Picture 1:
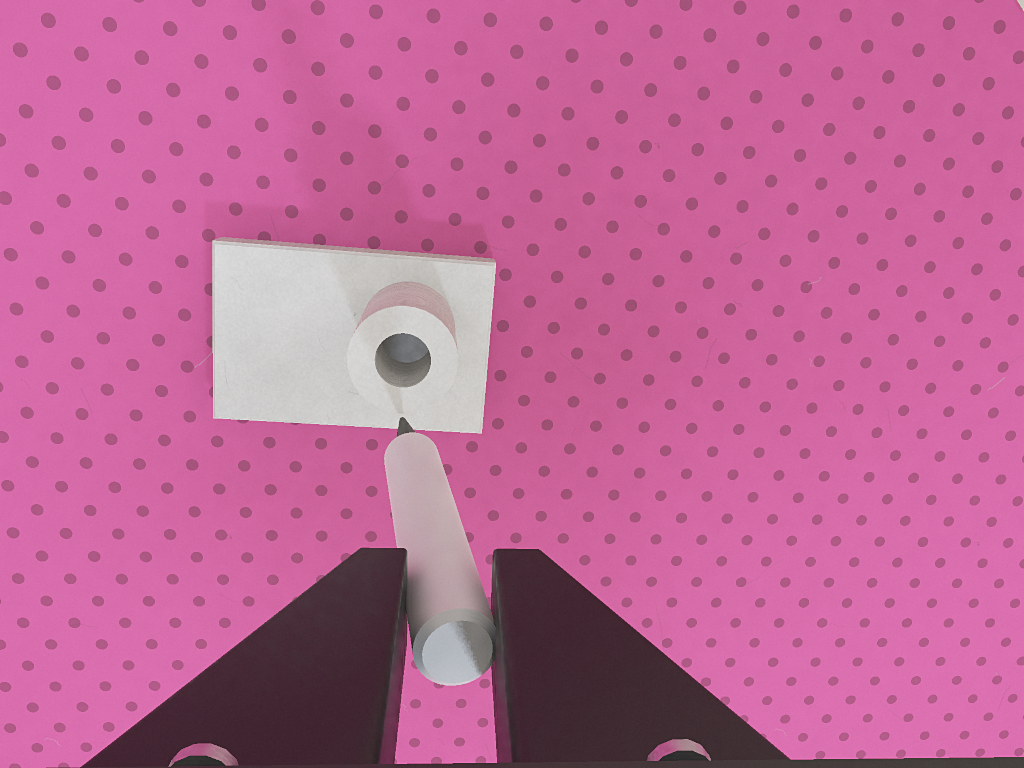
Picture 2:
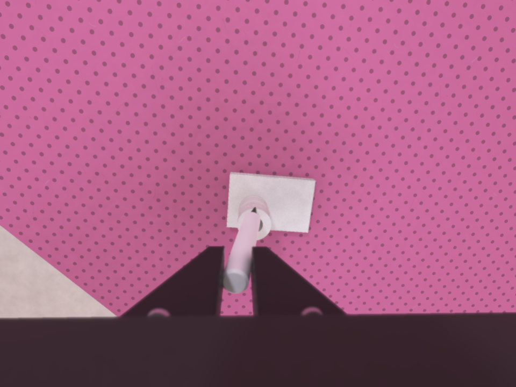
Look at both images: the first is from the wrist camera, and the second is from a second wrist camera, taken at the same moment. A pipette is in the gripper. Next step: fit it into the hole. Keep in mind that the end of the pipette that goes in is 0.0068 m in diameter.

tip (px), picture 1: x=402, y=420
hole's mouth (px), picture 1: x=402, y=360
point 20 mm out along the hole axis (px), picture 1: x=398, y=385
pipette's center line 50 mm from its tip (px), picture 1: x=425, y=516
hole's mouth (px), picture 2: x=254, y=224
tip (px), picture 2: x=255, y=207
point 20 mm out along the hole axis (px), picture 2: x=255, y=237
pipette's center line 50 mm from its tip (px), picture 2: x=246, y=239
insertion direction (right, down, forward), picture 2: [-0.04, -0.26, 0.96]
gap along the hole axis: 1 mm
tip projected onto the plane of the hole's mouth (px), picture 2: x=255, y=207
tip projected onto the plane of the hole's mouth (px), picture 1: x=402, y=418
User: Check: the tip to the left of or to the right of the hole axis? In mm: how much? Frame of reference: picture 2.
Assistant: right, 1 mm
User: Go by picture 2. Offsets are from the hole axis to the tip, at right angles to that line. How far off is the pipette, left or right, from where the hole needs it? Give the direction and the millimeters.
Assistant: 1 mm right
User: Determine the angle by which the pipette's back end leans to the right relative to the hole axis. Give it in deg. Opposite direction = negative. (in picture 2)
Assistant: -6
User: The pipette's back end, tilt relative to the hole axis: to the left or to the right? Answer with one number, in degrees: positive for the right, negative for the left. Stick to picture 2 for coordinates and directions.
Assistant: -6
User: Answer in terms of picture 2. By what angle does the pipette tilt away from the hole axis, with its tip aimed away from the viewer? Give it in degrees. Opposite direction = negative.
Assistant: 1
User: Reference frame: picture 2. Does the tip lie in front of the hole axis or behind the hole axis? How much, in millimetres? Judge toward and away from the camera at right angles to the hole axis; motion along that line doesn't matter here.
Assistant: in front, 13 mm
